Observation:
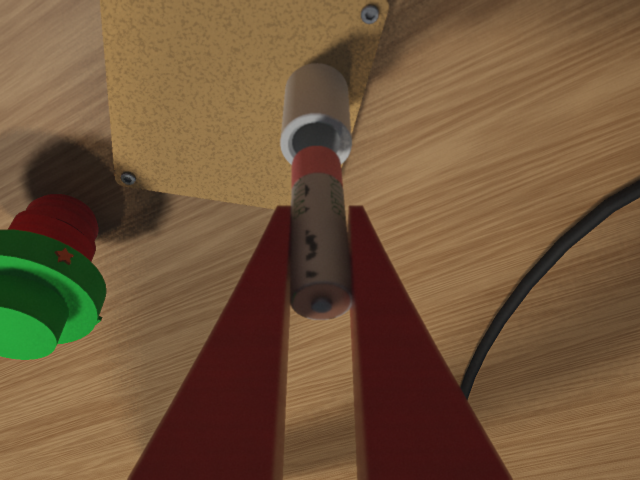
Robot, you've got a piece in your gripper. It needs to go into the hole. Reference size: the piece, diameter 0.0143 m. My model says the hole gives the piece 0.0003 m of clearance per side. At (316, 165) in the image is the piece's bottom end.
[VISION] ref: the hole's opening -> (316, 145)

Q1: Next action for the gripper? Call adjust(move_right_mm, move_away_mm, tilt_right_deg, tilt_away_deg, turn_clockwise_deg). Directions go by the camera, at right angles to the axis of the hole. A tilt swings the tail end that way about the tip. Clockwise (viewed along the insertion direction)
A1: adjust(-0.1, 0.2, -2, 0, 0)

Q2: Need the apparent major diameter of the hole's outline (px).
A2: 49

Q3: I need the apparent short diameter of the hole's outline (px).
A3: 40

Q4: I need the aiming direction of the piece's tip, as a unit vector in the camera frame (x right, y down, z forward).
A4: [-0.03, -0.72, 0.70]

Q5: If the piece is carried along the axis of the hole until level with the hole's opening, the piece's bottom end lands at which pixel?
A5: (316, 144)

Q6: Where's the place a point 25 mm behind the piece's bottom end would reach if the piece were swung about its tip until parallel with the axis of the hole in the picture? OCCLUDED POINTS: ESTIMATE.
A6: (315, 224)

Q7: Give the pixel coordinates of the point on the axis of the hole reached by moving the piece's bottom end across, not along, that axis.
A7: (315, 165)
